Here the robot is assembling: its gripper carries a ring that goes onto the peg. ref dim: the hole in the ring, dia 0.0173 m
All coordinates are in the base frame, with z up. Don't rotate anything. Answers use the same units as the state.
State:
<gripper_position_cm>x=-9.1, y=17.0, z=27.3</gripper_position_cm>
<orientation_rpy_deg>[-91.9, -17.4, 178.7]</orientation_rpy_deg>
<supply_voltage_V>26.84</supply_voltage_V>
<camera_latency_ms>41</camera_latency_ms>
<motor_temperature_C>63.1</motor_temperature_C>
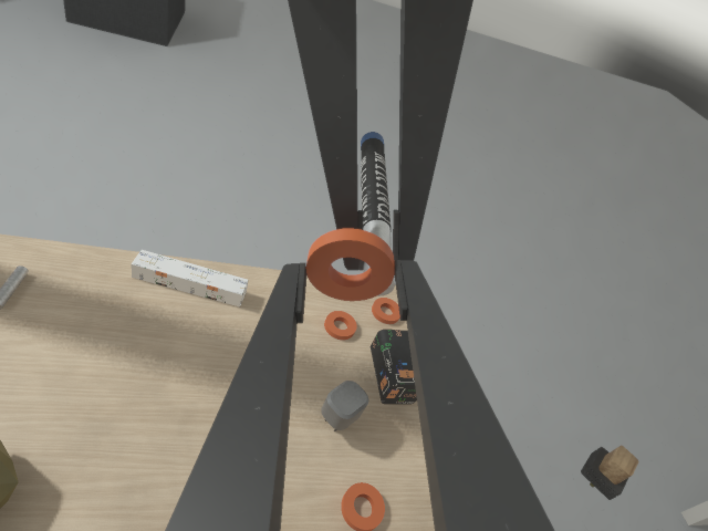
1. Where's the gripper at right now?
x=-9.1, y=17.0, z=27.3
